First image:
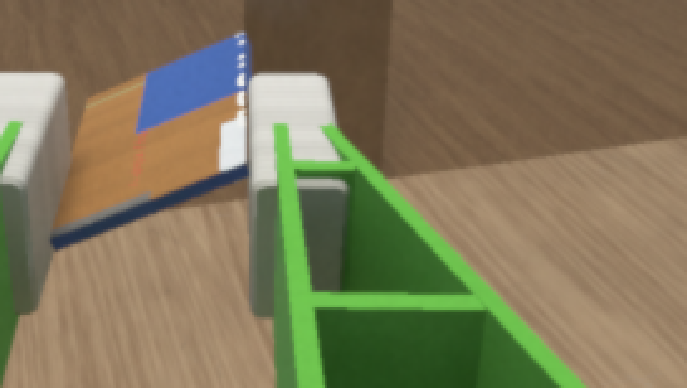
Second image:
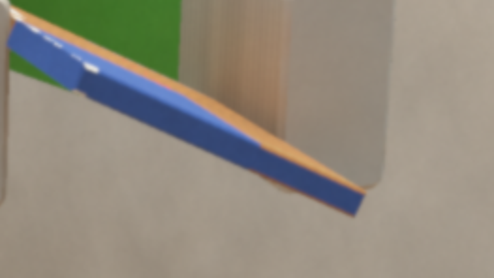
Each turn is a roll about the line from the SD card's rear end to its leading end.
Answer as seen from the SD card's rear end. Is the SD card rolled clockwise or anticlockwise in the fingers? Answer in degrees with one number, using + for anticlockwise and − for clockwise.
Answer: +25
